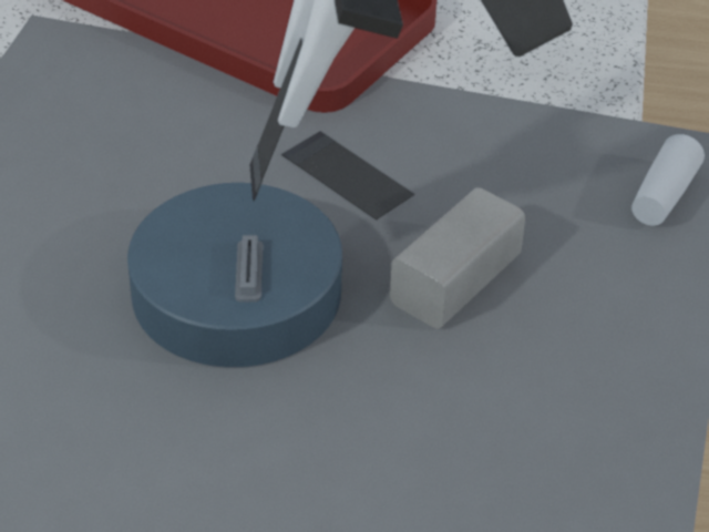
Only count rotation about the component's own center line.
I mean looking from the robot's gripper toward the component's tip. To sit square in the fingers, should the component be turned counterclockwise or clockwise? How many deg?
0.0°

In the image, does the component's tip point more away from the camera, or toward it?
Away
